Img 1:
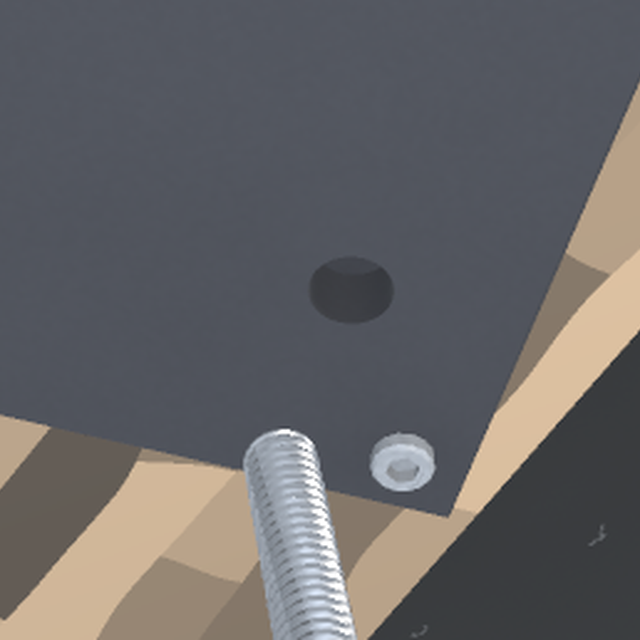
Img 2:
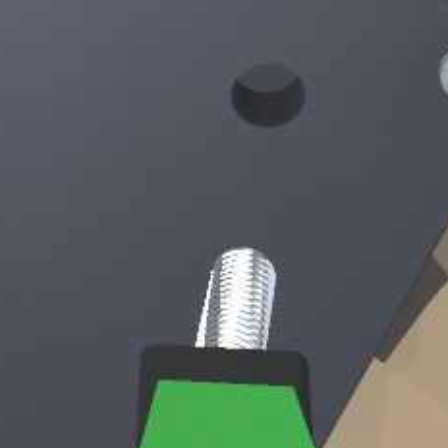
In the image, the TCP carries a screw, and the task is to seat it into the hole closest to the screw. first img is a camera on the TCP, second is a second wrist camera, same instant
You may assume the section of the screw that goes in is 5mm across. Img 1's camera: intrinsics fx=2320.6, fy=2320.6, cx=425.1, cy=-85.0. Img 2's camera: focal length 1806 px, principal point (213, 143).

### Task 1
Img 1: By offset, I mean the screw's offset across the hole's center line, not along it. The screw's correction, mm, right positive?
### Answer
4.3 mm
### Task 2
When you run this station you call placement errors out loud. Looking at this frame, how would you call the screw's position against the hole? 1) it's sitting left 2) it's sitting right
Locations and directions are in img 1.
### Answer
1
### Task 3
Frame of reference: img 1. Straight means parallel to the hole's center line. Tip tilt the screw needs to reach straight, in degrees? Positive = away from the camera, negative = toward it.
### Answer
-7°
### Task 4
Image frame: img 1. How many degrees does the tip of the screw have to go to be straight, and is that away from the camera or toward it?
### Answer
7°, toward the camera
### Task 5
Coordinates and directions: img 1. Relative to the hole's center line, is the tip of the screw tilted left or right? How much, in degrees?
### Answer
10° left
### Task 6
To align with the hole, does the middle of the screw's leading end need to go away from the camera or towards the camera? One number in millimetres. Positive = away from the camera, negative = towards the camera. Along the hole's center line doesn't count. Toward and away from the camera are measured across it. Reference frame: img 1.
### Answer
1.7
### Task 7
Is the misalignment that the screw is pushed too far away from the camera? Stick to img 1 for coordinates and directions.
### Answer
No
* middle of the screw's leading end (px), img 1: (279, 457)
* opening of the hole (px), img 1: (351, 290)
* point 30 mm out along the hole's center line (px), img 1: (337, 601)
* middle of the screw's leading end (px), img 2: (244, 274)
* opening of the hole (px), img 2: (268, 95)
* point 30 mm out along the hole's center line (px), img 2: (279, 320)
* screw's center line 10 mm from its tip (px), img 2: (232, 337)
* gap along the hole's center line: 19.4 mm
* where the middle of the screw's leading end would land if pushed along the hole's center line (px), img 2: (240, 135)
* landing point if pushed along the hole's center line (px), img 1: (294, 269)
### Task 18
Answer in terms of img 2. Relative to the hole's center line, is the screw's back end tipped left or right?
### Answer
left
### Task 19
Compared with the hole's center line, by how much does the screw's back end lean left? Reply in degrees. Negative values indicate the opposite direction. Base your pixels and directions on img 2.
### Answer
5
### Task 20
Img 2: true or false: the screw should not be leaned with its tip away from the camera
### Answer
true
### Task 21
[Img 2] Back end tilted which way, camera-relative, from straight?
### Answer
Toward the camera.
